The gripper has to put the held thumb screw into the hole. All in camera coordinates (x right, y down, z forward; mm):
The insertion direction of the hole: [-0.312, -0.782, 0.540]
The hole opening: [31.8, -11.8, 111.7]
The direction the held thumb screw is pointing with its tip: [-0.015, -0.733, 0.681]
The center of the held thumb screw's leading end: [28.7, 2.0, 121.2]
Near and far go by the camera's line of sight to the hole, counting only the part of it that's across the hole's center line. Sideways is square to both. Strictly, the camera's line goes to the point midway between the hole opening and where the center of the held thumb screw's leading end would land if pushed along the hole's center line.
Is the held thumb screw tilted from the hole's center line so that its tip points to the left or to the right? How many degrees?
right, 11 degrees
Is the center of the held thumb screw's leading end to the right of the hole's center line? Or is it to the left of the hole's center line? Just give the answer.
left
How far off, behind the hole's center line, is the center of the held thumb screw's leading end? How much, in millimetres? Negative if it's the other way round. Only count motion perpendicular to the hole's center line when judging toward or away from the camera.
12
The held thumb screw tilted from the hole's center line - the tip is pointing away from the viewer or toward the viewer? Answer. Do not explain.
away
